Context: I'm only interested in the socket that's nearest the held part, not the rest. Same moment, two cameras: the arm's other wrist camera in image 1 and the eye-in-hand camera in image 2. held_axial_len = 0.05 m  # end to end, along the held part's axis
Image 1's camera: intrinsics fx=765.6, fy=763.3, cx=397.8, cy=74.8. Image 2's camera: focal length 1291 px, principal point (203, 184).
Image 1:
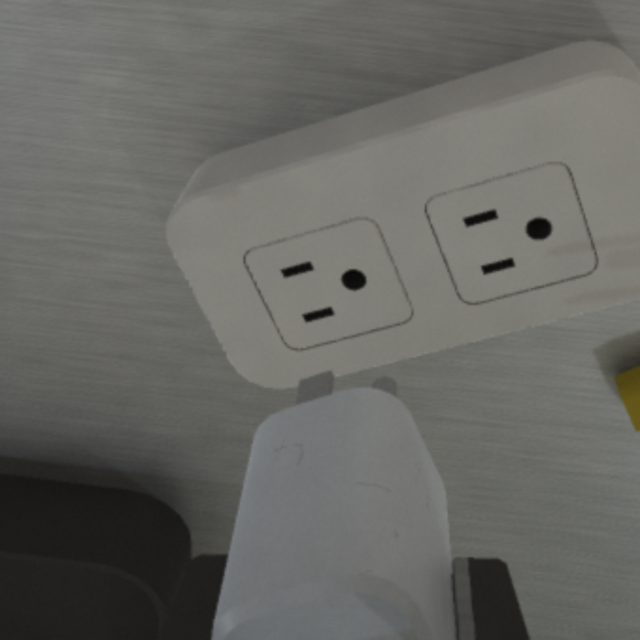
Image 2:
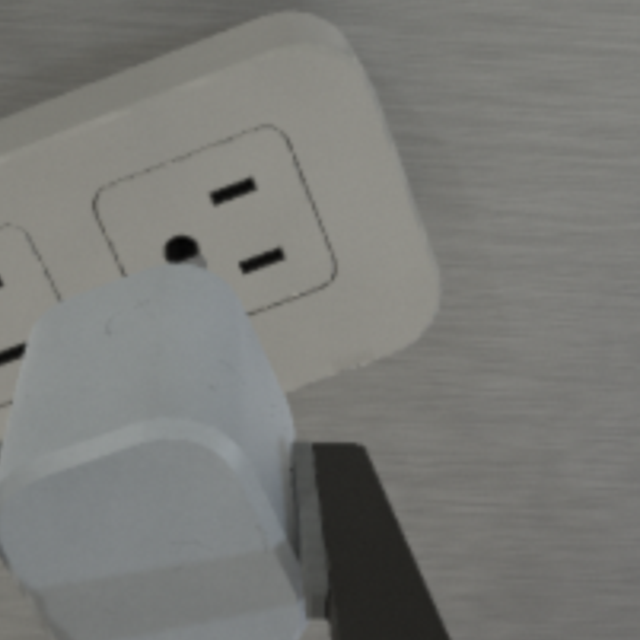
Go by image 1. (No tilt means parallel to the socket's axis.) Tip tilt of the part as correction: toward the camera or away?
As correction, the tip should be tilted 2.0° toward the camera.
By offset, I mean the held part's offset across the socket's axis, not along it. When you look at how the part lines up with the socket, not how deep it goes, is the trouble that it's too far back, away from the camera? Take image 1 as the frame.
Yes
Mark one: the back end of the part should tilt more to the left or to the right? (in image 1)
left
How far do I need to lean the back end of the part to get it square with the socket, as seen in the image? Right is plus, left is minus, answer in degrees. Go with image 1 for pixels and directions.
-2.7°
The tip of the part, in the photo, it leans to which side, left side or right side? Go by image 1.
left
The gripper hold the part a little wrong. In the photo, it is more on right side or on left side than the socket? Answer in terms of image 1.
Right side
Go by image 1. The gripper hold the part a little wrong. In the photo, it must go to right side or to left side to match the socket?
Left side
